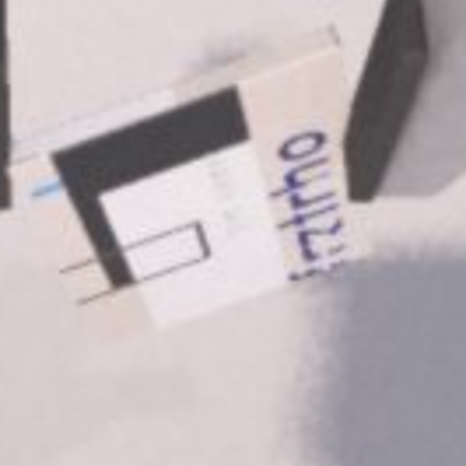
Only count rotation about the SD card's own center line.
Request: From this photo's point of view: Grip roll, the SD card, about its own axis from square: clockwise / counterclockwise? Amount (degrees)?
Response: Counterclockwise, 14.4 degrees

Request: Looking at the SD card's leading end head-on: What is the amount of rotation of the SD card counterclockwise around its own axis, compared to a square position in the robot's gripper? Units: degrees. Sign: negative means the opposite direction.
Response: -14.4

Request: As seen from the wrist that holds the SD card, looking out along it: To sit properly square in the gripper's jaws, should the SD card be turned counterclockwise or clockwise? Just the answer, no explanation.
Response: Clockwise

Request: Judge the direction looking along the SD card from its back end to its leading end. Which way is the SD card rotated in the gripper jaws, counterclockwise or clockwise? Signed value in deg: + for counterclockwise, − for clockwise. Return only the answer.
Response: 14.4
